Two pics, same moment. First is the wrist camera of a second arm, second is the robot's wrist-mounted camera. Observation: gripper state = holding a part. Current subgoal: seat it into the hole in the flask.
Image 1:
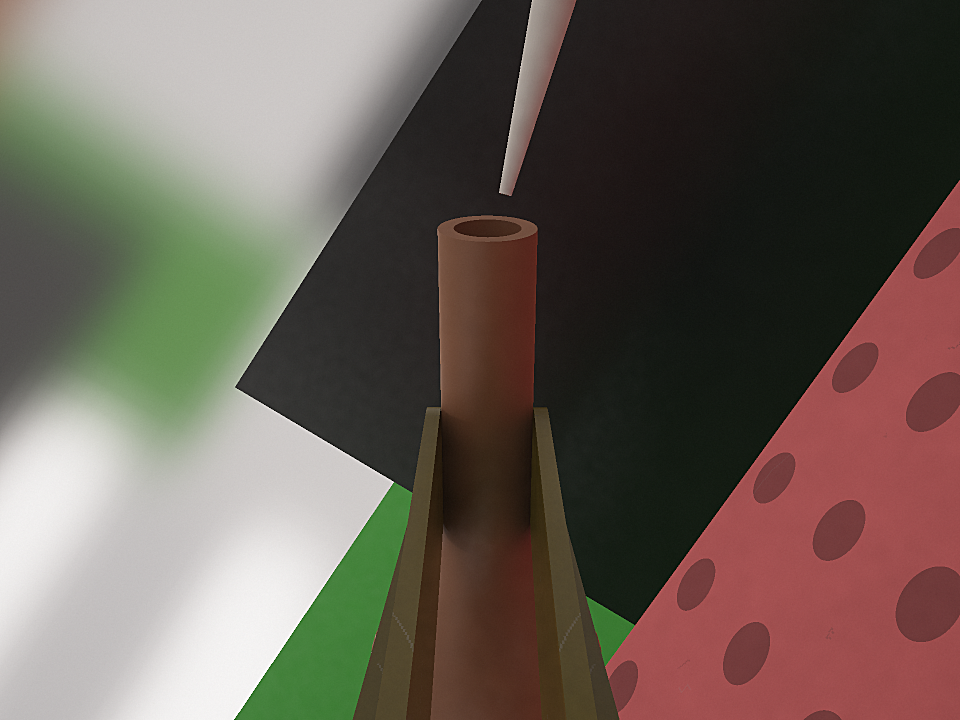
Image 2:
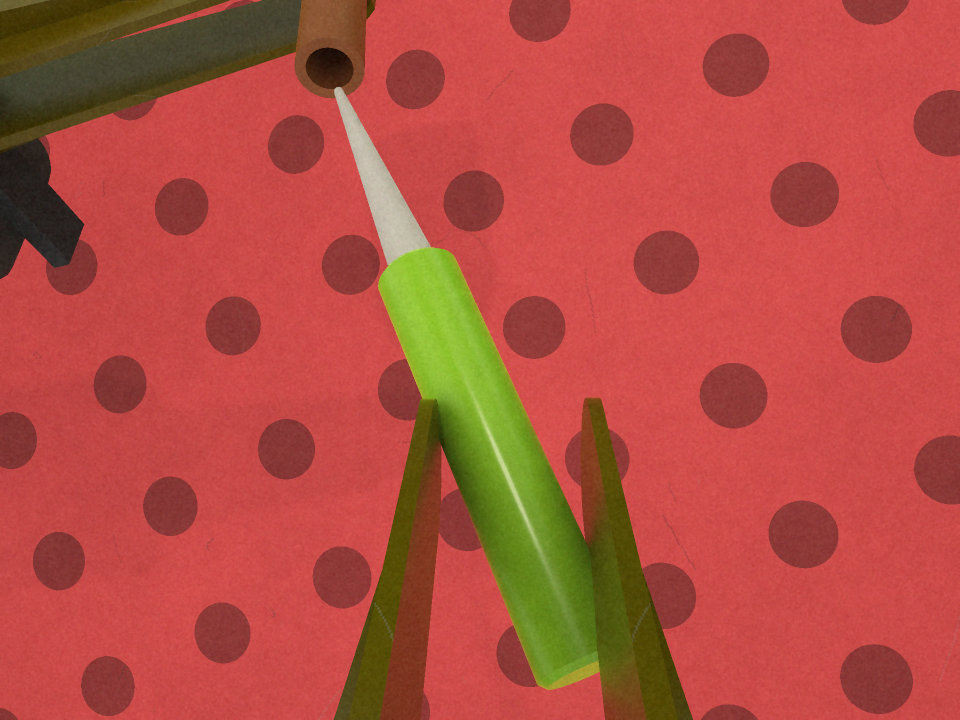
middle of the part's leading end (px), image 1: (505,194)
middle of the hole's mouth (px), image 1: (487,228)
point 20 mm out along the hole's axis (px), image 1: (488,74)
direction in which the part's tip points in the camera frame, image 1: [-0.24, 0.96, 0.14]
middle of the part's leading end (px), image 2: (338,90)
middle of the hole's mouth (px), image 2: (329,68)
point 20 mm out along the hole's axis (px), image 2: (325,132)
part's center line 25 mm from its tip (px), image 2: (378,183)
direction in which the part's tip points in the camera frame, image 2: [-0.37, -0.81, 0.45]
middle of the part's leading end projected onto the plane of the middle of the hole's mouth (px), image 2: (338,77)
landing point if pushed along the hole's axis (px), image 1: (504,226)

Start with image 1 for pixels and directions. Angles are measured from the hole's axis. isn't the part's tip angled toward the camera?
yes

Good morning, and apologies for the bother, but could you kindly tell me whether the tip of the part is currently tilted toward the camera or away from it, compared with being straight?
Toward

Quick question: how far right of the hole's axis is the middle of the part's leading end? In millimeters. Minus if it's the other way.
2.4

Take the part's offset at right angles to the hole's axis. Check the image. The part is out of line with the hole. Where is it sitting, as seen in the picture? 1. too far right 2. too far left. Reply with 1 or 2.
1

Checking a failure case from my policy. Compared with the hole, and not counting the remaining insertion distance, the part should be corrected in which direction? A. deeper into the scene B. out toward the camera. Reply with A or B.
B

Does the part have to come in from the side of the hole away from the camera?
Yes

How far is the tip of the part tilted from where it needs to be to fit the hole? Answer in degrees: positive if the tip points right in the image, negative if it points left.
-13.8°

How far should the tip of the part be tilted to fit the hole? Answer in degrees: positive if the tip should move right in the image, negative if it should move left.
+13.8°
